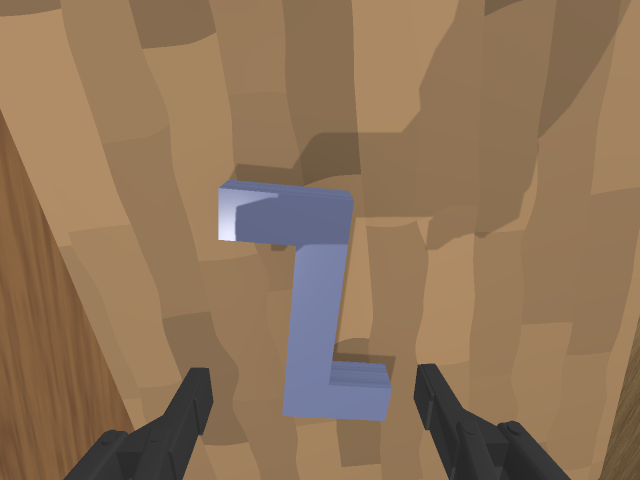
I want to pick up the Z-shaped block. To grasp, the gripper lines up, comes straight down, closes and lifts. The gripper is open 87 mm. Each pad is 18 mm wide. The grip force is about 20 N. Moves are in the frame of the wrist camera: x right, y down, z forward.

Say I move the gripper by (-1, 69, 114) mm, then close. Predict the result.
A finger hits the Z-shaped block on the way in.
